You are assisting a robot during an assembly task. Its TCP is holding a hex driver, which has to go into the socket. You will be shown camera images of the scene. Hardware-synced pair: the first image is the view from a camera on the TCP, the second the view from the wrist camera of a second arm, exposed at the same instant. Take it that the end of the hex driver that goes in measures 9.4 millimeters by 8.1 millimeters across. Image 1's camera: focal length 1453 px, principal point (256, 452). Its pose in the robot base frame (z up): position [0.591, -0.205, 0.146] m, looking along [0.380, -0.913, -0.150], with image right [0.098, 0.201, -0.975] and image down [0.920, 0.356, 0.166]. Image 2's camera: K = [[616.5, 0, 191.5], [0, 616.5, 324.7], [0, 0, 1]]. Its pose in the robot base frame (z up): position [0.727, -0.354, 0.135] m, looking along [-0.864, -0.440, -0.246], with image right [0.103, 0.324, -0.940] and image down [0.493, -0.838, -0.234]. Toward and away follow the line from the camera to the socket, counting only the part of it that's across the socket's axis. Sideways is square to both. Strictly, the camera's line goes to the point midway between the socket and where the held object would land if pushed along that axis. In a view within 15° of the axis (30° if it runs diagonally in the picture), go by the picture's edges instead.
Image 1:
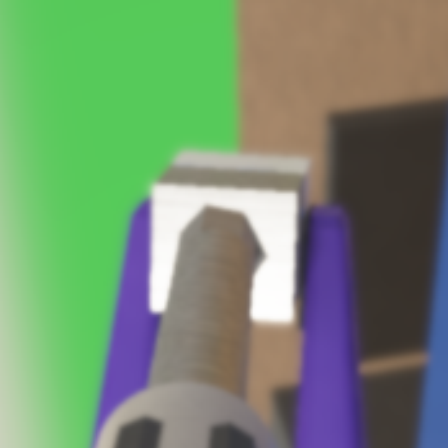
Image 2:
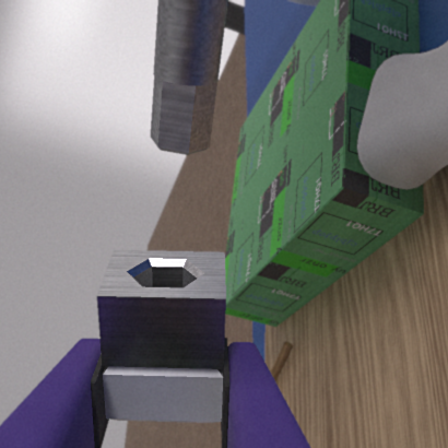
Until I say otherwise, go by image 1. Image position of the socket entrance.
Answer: (222, 253)
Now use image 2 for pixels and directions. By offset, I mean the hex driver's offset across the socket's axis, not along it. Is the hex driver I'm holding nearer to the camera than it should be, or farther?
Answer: It's farther than it should be.
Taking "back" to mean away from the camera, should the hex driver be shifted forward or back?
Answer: forward
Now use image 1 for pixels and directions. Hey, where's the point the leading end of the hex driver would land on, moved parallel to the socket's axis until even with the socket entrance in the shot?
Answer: (238, 202)
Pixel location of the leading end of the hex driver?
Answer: (218, 238)
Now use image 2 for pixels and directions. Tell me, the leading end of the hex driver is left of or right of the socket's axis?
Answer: right
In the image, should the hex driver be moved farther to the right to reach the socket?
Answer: No
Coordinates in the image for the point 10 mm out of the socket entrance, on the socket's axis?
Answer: (164, 211)
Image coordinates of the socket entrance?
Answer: (165, 272)
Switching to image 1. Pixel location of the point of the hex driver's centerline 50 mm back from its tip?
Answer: (192, 431)
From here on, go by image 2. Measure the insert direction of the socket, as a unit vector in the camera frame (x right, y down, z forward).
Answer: [-0.01, 0.87, 0.50]
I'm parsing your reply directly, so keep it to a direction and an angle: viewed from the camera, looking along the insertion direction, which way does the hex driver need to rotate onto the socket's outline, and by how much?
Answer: counterclockwise 11°
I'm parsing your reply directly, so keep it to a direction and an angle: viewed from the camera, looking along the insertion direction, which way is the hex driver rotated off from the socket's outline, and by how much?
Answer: clockwise 11°
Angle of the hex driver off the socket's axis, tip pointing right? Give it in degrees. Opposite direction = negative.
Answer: -5
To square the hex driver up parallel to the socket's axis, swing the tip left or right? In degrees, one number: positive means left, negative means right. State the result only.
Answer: -5
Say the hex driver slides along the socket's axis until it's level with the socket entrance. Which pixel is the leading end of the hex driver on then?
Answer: (179, 255)
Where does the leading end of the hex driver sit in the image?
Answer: (179, 145)
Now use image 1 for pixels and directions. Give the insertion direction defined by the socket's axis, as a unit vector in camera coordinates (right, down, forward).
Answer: [0.12, -0.39, 0.91]
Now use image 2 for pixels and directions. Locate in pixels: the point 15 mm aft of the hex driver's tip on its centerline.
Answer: (189, 39)
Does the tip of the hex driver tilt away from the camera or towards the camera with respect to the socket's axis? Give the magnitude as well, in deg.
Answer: away, 5 degrees
